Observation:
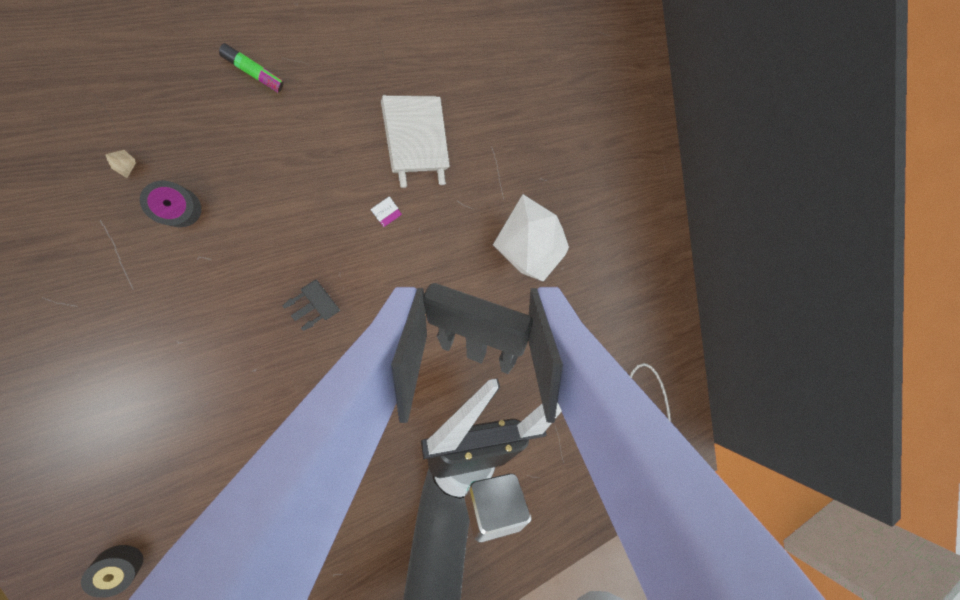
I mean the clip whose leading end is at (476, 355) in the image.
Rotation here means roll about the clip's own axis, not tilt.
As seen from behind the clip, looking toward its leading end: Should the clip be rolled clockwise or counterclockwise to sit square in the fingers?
Counterclockwise
